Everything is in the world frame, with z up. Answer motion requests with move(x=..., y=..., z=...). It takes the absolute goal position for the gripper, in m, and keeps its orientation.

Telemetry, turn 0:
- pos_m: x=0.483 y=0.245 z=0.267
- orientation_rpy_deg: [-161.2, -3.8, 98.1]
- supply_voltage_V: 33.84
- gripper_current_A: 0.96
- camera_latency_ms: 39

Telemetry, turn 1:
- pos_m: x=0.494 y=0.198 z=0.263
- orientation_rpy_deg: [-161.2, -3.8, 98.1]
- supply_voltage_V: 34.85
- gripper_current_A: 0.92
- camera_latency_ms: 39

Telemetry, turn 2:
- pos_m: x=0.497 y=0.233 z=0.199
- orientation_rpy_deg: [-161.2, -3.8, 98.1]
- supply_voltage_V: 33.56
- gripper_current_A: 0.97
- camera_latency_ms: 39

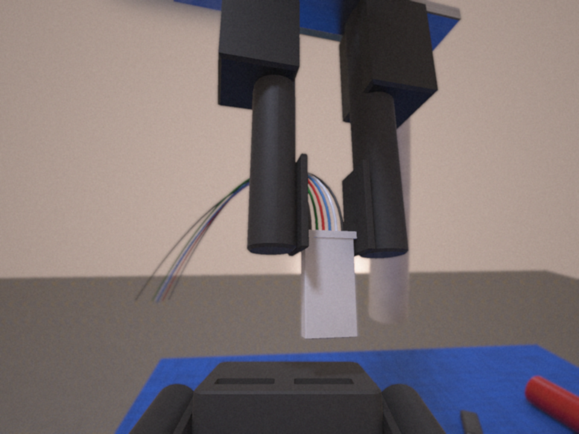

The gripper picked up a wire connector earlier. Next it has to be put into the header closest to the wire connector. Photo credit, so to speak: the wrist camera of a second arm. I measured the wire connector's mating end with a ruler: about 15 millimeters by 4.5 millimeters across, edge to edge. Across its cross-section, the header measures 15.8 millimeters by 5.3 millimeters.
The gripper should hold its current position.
move(x=0.497, y=0.233, z=0.199)
